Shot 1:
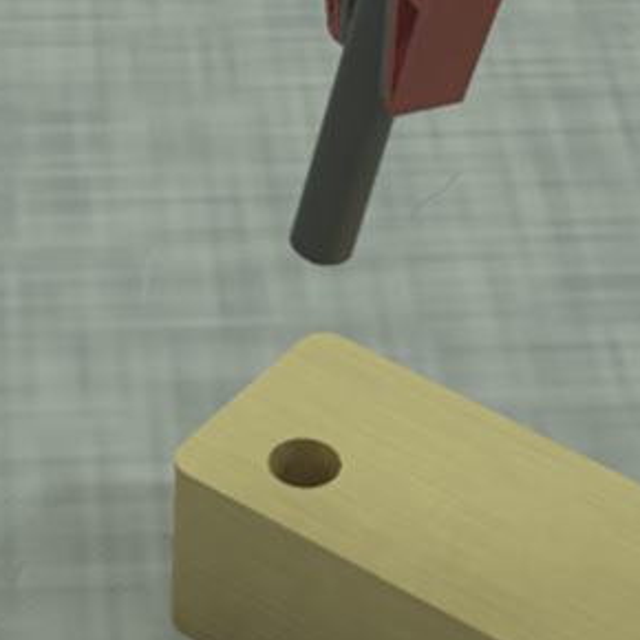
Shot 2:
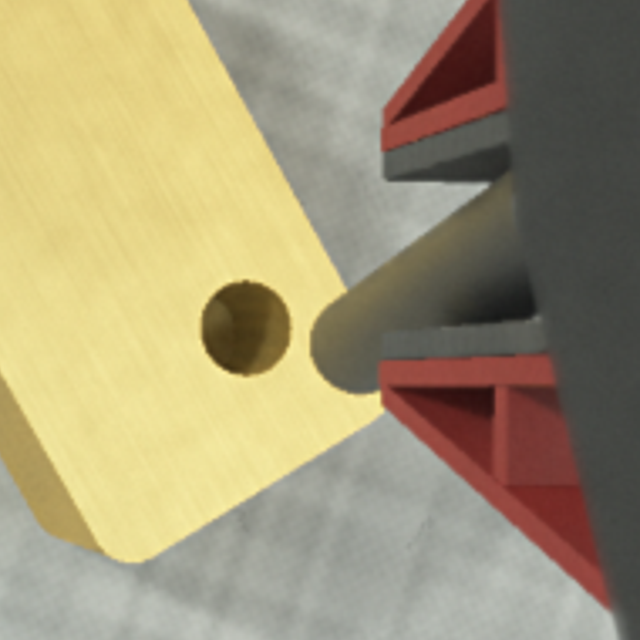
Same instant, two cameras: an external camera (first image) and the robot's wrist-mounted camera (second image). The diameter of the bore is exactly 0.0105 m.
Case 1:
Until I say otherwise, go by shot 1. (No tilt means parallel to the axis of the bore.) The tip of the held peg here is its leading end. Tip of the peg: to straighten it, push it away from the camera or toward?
Toward
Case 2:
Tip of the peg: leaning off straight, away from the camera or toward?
Away
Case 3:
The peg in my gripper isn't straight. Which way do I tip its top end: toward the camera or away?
Away from the camera.
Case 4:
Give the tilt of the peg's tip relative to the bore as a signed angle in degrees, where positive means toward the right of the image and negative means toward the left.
-10°
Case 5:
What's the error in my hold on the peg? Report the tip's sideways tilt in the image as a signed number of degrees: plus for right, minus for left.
-10°
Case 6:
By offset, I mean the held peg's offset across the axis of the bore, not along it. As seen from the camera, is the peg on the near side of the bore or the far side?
far
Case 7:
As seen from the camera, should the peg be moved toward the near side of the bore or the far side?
near
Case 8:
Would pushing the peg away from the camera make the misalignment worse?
Yes
